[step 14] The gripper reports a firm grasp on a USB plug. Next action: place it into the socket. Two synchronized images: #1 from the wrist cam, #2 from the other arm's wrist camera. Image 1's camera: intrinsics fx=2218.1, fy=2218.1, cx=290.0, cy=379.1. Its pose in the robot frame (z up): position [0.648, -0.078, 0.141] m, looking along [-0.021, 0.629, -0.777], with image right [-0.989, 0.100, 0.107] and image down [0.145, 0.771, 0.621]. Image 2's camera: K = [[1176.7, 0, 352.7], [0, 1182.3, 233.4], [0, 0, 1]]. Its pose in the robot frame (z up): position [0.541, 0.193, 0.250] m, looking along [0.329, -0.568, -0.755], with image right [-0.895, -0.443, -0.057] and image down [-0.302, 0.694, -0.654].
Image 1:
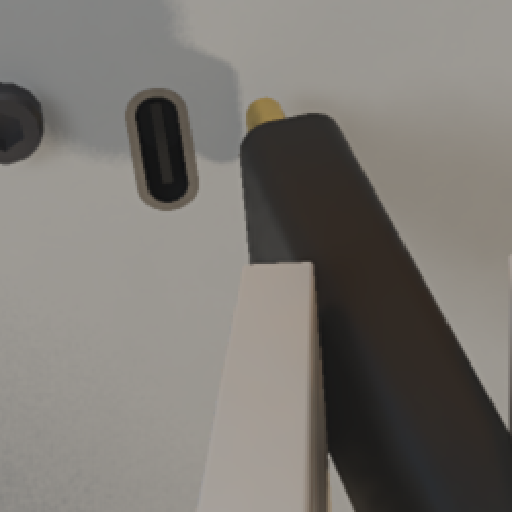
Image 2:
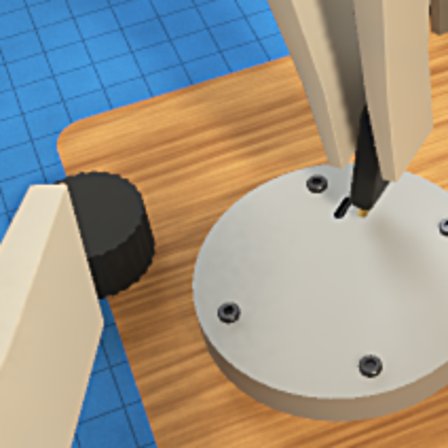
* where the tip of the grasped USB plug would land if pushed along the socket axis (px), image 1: x=261, y=127
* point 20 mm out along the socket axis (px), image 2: x=338, y=156
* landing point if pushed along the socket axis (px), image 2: x=367, y=213
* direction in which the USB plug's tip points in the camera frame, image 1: [-0.27, -0.59, 0.76]
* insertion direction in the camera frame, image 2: [0.06, 0.65, 0.75]

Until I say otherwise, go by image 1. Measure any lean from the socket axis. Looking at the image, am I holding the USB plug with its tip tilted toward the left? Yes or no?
Yes
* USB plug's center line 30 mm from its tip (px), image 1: x=397, y=412

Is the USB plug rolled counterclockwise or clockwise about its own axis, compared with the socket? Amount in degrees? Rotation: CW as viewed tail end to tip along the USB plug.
clockwise, 2 degrees

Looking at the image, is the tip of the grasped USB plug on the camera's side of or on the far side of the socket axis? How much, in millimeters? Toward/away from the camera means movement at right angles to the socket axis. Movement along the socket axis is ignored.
camera's side, 0.6 mm

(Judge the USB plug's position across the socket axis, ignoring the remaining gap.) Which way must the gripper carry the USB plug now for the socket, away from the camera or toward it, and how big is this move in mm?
Away from the camera, 0.6 mm.

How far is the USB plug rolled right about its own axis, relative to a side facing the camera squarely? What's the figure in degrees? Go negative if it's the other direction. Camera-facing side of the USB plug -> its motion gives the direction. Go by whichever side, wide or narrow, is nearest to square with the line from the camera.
18
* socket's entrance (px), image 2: x=343, y=207
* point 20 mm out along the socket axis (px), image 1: x=182, y=322
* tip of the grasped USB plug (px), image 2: x=367, y=207
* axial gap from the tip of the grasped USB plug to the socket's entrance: 2.6 mm
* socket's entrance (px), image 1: x=162, y=150
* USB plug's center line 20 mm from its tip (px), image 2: x=374, y=159
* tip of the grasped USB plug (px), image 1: x=265, y=147
